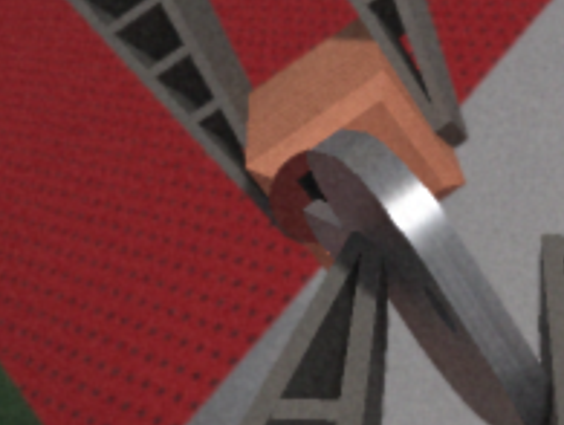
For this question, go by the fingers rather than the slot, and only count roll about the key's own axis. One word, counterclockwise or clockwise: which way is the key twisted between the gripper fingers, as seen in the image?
counterclockwise
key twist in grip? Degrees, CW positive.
-34°
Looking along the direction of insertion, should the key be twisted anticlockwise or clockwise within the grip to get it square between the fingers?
clockwise
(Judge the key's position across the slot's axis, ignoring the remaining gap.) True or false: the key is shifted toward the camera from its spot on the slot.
True
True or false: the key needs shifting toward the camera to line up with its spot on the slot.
False
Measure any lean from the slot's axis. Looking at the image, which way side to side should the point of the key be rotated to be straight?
Right
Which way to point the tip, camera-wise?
Toward the camera.
